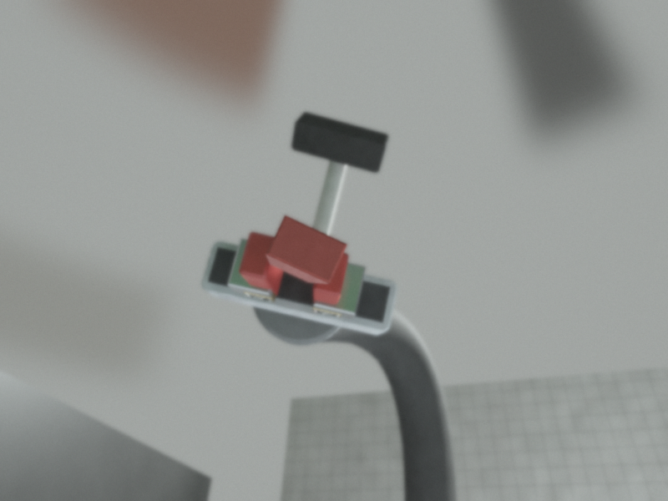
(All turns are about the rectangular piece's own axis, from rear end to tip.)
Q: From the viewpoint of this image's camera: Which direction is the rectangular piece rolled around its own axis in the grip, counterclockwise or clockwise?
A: clockwise
